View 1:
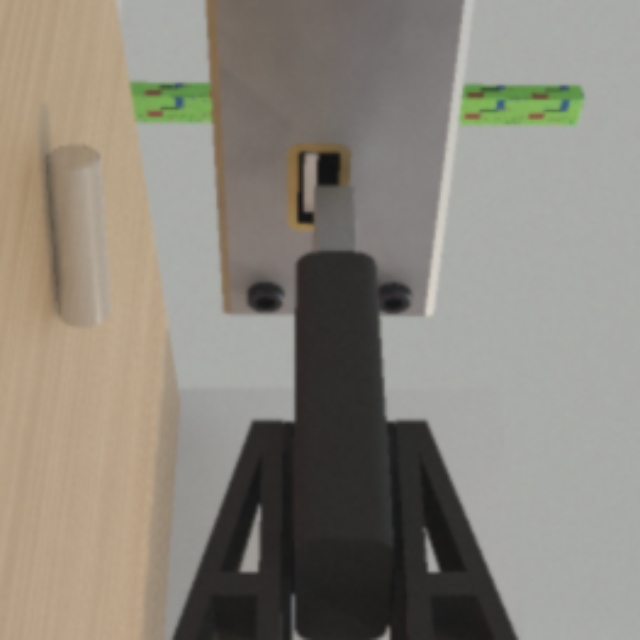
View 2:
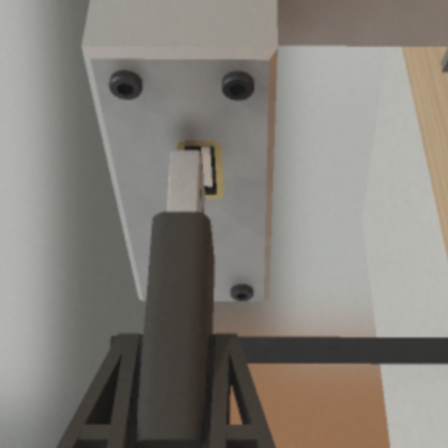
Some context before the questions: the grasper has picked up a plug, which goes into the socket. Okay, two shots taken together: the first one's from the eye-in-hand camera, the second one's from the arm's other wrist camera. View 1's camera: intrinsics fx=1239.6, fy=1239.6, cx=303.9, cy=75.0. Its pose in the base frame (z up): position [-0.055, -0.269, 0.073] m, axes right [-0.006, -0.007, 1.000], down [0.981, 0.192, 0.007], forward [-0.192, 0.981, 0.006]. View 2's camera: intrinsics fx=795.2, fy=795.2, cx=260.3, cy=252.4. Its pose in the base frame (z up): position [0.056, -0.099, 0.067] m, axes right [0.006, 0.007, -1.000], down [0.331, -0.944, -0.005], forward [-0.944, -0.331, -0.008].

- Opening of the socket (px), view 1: [318, 188]
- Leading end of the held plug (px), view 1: [333, 223]
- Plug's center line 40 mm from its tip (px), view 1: [341, 543]
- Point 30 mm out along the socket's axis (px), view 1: [320, 422]
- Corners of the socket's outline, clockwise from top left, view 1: [297, 151], [340, 151], [337, 224], [297, 224]
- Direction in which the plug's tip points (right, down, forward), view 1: [0.00, -0.61, 0.80]
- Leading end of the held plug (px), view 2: [188, 172]
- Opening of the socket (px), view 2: [201, 171]
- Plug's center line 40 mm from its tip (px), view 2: [175, 422]
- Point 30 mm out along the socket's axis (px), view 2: [192, 335]
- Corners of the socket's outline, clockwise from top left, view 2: [183, 145], [214, 145], [217, 194], [189, 194]
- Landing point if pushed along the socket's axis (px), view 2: [189, 159]
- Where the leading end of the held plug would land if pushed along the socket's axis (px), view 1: [332, 205]
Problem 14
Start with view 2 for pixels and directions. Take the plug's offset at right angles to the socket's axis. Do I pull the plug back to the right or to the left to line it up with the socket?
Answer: right
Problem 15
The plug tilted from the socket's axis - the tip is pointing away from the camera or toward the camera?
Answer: Toward
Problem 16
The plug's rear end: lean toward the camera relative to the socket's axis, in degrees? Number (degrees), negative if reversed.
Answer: -5
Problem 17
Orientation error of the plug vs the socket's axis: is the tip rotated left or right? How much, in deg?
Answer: Left, 1°
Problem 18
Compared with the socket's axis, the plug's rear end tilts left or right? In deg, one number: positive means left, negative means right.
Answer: -1
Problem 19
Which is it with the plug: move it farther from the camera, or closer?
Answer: Move it farther from the camera, 2.7 mm.
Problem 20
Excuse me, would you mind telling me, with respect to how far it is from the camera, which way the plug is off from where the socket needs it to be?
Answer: Too near the camera
